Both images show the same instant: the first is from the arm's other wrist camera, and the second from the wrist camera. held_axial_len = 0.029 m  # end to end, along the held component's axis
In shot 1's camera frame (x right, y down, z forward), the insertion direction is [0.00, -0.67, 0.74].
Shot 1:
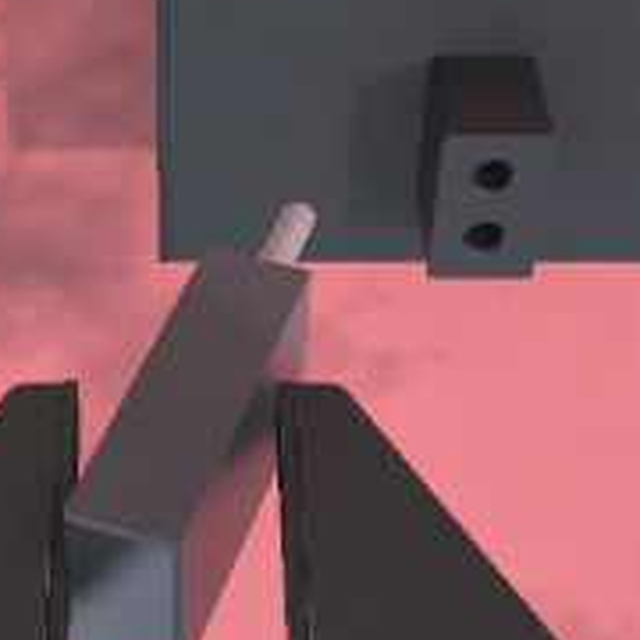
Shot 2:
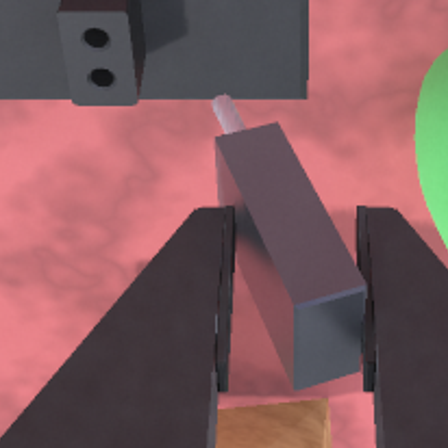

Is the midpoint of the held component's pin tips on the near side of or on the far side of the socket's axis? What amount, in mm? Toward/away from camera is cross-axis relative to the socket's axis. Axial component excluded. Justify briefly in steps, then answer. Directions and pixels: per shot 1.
Shot 1: tip at (297, 247), socket at (489, 209)
Shot 2: tip at (222, 122), socket at (98, 60)
Let g be the gap along the axis, d the offset away from shot 1's camera, and s the offset to the right in shot 1
s ≈ -12.0 mm
In shot 1 it looks 0.0 mm out along the axis: 0.65 g + 0.75 d + 0.06 s = 0.0
In shot 2 it looks 3.4 mm out along the axis: 0.63 g - 0.7 d + 0.34 s = 3.4
Solving: g = 6.6 mm, d = -4.8 mm
Answer: 4.8 mm to the near side
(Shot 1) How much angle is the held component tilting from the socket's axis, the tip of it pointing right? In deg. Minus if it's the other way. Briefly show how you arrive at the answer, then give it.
Tip at (297, 247)
20 mm back along its center line: (182, 480)
If it were straight, that would be at (315, 499)
The difference has a component of 129.4 px left
At about 19.01 px/mm, that's 129.4 / 19.01 = 6.8 mm
Its rear end leans asin(6.8 / 20) = 20° that way, so its tip points right
Answer: 20
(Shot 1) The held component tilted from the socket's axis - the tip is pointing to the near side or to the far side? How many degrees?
4° to the far side
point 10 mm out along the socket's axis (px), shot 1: (510, 317)
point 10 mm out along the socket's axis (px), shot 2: (85, 125)
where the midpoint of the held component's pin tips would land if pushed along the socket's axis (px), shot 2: (225, 80)
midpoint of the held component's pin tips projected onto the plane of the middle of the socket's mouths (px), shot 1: (292, 178)
